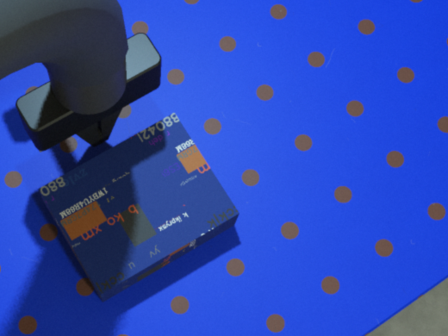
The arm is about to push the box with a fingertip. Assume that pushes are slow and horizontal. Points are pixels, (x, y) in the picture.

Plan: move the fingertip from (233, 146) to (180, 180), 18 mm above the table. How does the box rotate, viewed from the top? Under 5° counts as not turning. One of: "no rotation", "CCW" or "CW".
no rotation
